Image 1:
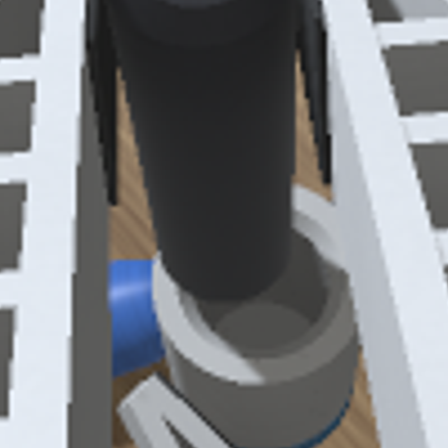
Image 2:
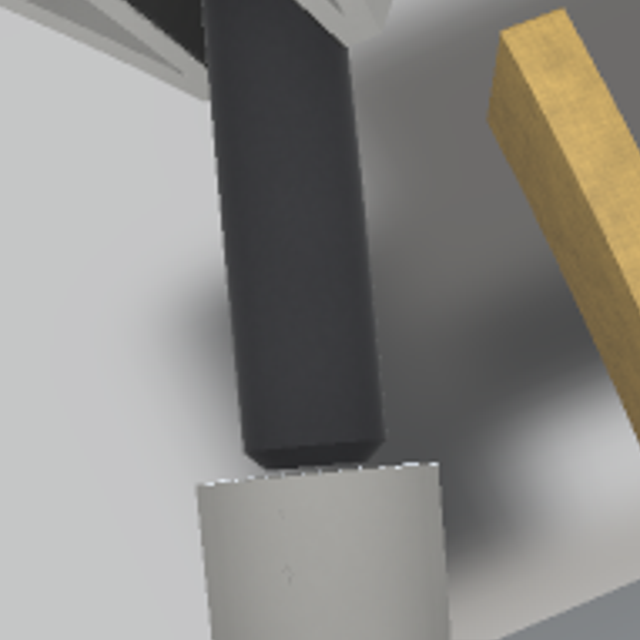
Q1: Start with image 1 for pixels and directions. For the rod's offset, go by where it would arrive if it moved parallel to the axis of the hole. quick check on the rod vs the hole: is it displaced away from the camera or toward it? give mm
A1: away from the camera, 4 mm
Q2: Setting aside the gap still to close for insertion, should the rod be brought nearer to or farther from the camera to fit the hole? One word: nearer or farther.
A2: nearer
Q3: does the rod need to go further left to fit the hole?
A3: no
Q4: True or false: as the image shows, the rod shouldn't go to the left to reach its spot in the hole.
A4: True
